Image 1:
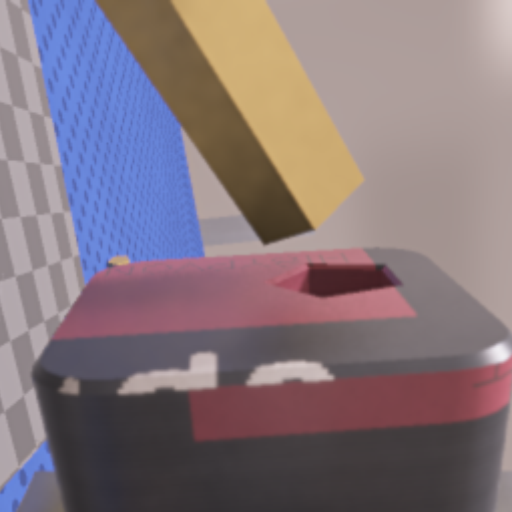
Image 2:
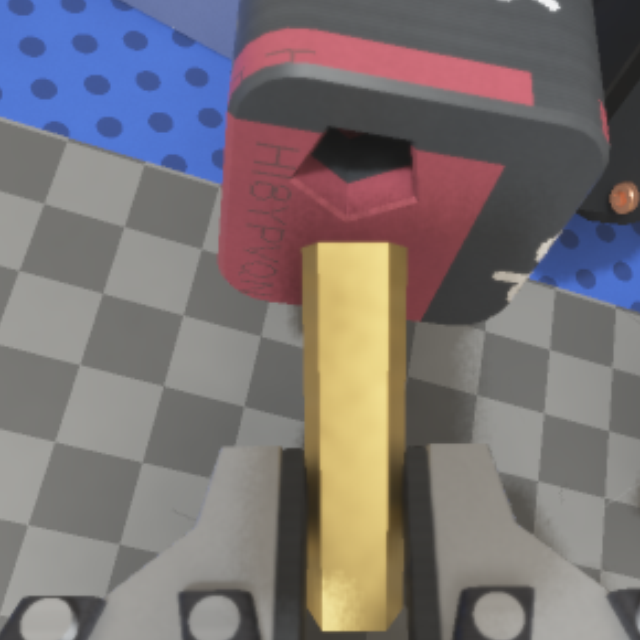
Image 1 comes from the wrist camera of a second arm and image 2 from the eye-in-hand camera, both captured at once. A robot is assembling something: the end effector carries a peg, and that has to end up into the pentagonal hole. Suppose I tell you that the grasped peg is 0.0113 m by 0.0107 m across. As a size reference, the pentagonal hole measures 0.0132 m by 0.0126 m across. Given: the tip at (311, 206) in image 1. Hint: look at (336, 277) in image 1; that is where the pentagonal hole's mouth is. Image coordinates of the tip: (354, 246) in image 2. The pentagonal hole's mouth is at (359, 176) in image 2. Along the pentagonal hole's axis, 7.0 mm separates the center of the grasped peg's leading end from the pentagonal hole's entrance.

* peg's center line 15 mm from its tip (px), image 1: (219, 58)
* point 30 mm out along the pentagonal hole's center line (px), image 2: (351, 440)
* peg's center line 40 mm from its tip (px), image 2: (354, 606)
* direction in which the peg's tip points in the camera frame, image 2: [0.00, -0.98, -0.20]
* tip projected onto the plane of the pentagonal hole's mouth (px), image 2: (355, 192)
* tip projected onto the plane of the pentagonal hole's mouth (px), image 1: (312, 279)
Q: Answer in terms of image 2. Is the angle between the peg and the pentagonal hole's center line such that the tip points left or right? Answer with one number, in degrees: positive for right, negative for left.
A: -2
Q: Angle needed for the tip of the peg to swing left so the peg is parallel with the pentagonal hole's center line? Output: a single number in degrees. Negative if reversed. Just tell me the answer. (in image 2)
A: -2
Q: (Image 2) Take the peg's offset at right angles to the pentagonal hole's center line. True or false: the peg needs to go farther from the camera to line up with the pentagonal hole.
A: False
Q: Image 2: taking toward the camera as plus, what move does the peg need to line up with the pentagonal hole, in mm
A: +2.4 mm
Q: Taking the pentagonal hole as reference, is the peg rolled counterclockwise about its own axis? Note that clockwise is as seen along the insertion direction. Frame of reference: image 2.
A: yes
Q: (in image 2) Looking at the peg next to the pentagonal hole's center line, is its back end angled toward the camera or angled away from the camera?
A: away
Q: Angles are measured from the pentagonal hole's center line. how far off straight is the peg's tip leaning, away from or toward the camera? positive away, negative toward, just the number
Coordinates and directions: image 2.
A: -33°
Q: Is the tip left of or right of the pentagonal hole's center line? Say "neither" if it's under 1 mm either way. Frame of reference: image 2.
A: neither
